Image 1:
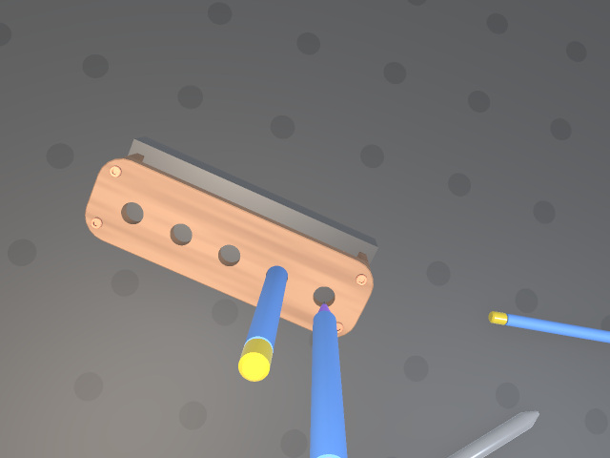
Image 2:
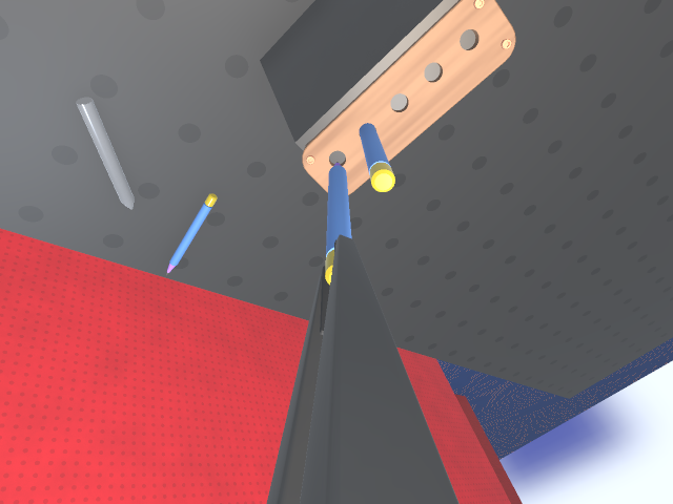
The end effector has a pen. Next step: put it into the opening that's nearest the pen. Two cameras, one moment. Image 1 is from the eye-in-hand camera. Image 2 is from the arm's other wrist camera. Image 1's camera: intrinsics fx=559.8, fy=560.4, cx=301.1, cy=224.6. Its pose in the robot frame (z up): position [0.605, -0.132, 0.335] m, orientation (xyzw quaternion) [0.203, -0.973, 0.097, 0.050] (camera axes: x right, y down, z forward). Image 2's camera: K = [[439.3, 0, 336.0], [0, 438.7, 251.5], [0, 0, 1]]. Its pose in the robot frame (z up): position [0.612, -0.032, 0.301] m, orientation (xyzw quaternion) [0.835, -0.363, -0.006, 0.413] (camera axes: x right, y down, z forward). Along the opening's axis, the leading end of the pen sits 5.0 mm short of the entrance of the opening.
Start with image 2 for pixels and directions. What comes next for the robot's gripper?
It's lined up and straight, so push it straight in.
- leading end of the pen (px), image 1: x=324, y=302
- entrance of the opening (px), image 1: x=324, y=297
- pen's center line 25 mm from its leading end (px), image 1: x=324, y=332
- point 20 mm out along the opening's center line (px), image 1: x=324, y=318
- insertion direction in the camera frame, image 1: [0.04, -0.22, 0.97]
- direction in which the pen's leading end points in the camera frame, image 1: [0.03, -0.22, 0.97]
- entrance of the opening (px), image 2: x=337, y=159
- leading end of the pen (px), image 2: x=337, y=162
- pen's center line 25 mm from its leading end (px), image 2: x=337, y=180
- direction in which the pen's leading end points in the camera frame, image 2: [0.00, -0.47, 0.88]
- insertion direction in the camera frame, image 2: [-0.01, -0.47, 0.89]
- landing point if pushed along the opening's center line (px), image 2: x=337, y=159
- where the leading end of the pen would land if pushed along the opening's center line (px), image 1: x=324, y=297
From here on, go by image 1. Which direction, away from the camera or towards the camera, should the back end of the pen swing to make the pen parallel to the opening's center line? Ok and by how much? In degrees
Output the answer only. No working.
0 degrees
